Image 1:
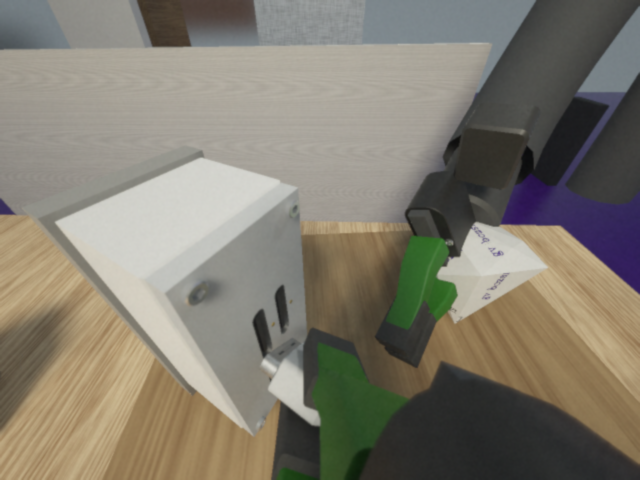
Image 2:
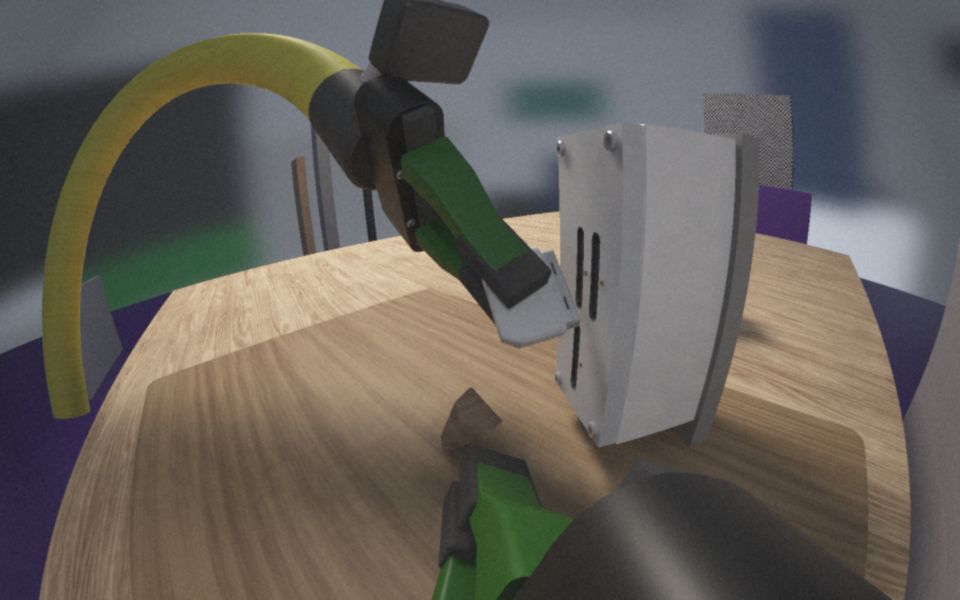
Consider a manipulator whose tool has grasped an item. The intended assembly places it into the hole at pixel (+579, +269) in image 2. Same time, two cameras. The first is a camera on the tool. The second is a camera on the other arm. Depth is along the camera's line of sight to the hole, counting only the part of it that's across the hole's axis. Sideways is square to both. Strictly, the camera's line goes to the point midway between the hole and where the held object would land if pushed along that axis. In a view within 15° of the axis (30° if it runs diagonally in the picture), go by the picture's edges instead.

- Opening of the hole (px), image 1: [263, 336]
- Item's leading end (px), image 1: [278, 351]
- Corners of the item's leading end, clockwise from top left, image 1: [265, 354], [293, 336], [287, 348], [256, 371]
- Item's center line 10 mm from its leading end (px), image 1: [297, 365]
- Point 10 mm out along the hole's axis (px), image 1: [283, 348]
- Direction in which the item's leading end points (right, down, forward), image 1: [-0.85, -0.44, 0.29]
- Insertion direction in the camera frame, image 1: [-0.86, -0.31, 0.40]
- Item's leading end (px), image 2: [565, 286]
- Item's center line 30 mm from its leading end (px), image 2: [493, 306]
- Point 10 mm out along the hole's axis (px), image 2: [556, 271]
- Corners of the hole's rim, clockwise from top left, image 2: [577, 225], [584, 228], [581, 311], [575, 305]
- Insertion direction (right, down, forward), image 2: [0.99, -0.11, 0.13]
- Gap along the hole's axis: 6.4 mm
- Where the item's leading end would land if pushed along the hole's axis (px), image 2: [579, 284]
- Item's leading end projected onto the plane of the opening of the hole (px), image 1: [266, 343]
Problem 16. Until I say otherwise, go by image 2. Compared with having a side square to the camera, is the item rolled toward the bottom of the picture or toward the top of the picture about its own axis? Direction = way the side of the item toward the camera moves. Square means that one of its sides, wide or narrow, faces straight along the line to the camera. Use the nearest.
Up
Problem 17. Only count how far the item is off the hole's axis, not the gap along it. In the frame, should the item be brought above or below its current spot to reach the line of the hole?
Above
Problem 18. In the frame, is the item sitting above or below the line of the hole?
Below
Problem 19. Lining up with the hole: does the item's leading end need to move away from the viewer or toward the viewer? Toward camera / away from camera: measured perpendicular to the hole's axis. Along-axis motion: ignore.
Toward
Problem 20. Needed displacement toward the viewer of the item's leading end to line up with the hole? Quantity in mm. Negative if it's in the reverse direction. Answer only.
1.9
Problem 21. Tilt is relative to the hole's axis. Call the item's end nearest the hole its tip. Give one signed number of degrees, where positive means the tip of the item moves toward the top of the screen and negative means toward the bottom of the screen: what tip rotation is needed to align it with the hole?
-9
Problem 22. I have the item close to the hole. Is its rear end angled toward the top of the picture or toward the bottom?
Bottom
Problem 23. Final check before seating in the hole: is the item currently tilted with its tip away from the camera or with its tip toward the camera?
It is tilted with its tip 3° toward the camera.
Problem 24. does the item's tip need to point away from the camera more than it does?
yes
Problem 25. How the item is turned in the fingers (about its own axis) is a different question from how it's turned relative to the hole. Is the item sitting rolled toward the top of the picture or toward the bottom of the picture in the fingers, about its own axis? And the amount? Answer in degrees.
Down, 8 deg
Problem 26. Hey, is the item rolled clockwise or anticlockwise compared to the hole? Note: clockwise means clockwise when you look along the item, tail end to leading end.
Anticlockwise
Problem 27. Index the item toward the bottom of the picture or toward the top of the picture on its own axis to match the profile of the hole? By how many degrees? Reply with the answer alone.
Down, 39 deg
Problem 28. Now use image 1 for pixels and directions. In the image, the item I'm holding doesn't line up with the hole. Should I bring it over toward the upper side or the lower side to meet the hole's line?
upper
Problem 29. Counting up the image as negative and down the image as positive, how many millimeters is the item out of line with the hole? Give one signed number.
+1.9 mm
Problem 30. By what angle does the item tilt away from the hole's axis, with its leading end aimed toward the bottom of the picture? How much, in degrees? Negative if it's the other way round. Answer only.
-3
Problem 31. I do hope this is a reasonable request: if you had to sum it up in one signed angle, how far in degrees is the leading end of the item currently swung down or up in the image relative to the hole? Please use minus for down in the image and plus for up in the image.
+3°
